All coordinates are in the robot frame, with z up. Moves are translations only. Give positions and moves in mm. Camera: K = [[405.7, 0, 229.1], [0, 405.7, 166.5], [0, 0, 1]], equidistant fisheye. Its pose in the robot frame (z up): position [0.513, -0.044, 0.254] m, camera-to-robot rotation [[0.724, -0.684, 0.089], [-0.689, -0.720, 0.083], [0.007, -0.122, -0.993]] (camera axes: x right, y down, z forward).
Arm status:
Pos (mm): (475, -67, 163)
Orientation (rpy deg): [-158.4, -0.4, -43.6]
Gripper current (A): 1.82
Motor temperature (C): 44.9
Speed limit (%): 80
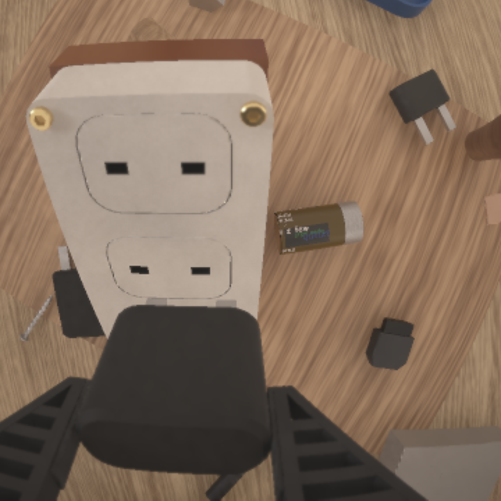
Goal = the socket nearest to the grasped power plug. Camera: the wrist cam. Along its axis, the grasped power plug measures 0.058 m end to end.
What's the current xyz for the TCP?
(475, -67, 163)
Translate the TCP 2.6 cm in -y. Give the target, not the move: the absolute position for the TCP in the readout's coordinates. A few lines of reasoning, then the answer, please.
Now at (475, -67, 163)
Move by (0, -26, 0)
x: 475 + 0 = 475
y: -67 - 26 = -93
z: 163 + 0 = 163
Final answer: (475, -93, 163)
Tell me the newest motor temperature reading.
44.9 C
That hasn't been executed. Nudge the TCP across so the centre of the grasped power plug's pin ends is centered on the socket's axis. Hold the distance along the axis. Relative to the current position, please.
(-8, 4, -2)
